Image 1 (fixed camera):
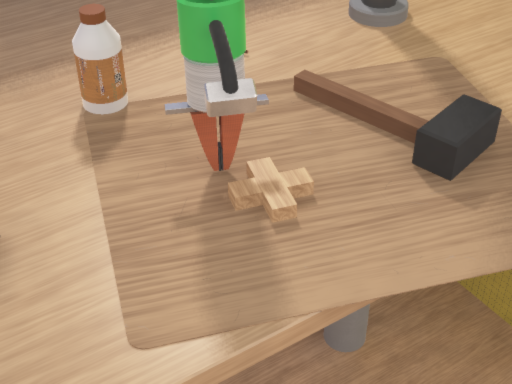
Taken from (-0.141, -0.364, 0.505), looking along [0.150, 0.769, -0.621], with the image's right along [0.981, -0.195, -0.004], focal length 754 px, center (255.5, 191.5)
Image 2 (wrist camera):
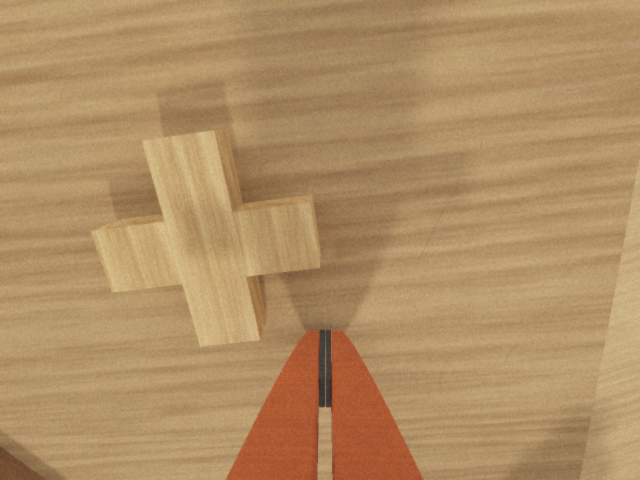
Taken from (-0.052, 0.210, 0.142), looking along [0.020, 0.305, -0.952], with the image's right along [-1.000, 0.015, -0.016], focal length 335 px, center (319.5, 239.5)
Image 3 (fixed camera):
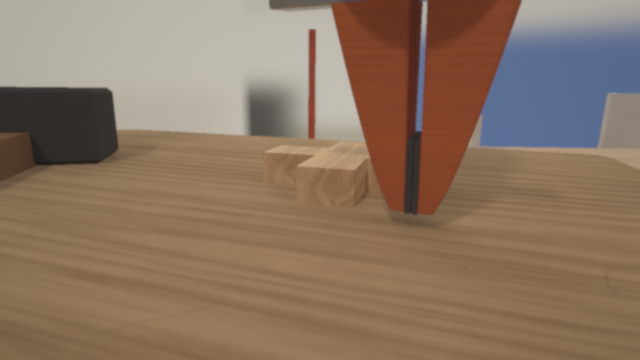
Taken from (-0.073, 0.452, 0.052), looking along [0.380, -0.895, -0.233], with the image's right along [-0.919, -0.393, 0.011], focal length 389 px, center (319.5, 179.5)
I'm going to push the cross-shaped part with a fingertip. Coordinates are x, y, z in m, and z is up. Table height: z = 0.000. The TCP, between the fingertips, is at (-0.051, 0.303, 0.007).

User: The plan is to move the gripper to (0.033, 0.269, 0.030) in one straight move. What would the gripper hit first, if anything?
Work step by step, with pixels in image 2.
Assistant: Path of the gripper's tip: (325, 343) to (104, 301)
Height above the table: 0.007 m to 0.030 m
After 0.021 m, a finger hits the cross-shaped part at (259, 339).
Answer: The cross-shaped part

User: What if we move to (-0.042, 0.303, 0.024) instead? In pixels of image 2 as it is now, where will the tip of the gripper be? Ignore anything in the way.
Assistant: (305, 367)

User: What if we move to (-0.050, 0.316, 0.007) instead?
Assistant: (324, 364)
